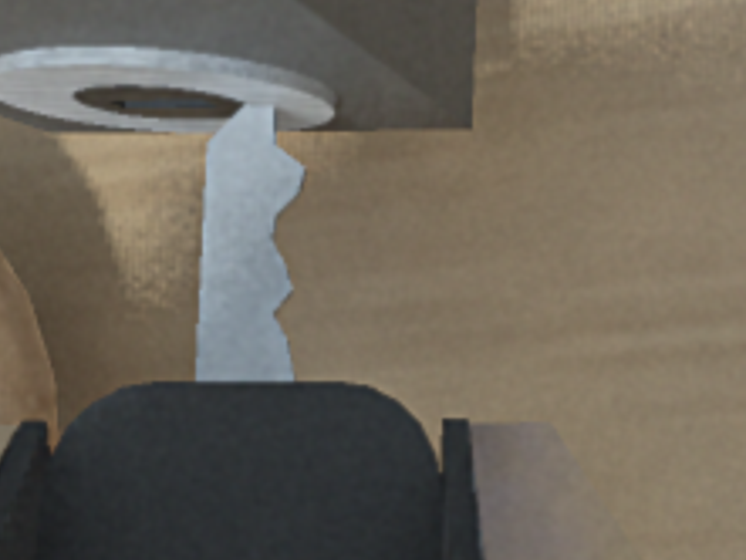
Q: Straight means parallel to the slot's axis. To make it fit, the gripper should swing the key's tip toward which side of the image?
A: Right
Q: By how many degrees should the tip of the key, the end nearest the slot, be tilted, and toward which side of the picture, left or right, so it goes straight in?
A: 2° to the right
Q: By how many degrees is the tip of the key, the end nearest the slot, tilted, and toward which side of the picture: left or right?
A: 2° to the left
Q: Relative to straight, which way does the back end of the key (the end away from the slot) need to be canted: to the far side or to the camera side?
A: Far side
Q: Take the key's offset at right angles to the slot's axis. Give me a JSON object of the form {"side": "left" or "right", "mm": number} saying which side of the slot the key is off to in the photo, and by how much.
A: {"side": "right", "mm": 7.4}
